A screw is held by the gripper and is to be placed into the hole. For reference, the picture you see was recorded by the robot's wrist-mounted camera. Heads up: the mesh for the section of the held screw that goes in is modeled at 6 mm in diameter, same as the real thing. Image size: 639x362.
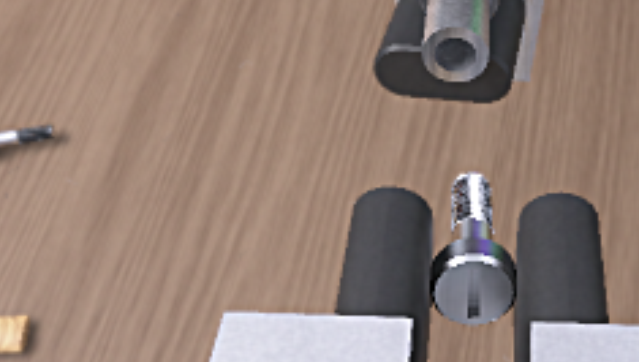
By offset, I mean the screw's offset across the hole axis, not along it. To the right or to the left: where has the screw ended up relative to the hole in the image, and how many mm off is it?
To the right, 3.5 mm
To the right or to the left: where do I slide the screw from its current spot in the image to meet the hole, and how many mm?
To the left, 3.5 mm
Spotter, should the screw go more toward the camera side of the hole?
Yes
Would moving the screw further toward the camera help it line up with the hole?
Yes
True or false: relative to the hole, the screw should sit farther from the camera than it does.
False
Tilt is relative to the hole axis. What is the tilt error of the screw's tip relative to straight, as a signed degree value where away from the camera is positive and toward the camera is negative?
+11.4°
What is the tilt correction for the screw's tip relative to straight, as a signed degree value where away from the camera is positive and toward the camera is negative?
-11.4°
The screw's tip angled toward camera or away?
away
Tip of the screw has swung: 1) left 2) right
1
